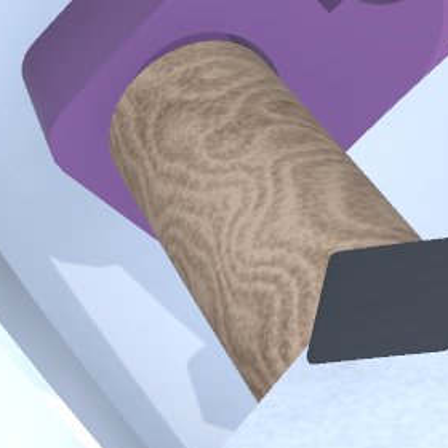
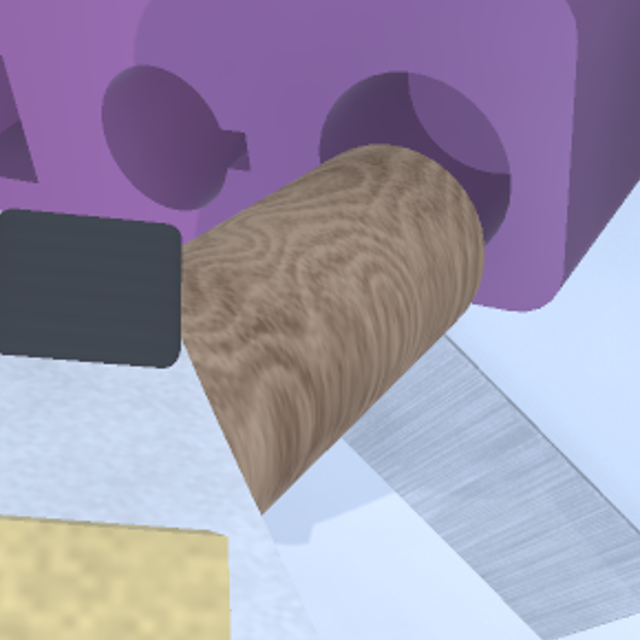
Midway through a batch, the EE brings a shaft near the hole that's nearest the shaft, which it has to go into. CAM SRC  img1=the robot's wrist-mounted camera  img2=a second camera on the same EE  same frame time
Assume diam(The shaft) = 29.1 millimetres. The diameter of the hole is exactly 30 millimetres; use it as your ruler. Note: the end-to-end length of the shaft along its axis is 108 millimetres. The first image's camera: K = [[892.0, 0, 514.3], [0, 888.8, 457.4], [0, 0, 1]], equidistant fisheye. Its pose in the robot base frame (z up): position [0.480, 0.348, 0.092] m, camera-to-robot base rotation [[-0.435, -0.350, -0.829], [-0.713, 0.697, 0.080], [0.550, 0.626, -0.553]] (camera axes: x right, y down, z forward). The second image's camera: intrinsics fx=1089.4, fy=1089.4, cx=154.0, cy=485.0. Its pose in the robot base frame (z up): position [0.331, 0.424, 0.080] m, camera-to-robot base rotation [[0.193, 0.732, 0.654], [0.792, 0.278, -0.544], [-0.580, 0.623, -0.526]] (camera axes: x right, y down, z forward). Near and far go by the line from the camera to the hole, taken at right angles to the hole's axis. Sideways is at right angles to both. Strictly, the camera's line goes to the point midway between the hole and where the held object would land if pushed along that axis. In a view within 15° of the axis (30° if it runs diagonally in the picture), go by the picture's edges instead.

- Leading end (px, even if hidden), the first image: (190, 114)
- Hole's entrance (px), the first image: (202, 113)
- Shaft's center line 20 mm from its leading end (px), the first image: (239, 181)
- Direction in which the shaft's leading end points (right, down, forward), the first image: [-0.58, -0.73, 0.35]
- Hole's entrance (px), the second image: (410, 173)
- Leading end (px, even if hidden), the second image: (389, 244)
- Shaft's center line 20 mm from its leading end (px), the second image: (327, 292)
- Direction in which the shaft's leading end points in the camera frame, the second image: [0.55, -0.46, 0.69]
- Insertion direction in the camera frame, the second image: [0.58, -0.62, 0.53]
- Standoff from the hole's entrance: 0.91 cm
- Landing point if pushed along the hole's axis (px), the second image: (418, 213)
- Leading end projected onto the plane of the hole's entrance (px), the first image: (175, 97)

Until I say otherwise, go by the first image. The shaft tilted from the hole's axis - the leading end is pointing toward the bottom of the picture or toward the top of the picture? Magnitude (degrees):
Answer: Up, 13 degrees

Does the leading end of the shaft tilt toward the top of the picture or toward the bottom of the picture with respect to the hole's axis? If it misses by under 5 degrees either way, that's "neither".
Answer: Up

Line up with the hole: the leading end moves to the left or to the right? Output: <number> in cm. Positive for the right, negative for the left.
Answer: 0.40

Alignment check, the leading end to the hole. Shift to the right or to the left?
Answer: Right

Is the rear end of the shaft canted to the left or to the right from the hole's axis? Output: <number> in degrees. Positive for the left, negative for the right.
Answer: -3

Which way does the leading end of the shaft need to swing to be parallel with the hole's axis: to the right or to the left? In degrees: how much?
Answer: Right, 3 degrees

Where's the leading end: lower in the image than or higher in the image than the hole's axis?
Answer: Higher

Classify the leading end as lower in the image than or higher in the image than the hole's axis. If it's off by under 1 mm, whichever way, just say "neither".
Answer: Higher

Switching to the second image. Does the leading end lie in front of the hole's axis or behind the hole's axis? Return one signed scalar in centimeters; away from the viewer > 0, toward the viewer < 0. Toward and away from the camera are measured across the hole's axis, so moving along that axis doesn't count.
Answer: 0.41

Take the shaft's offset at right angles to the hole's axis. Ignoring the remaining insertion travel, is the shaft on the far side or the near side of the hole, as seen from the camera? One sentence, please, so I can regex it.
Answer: It is on the far side.
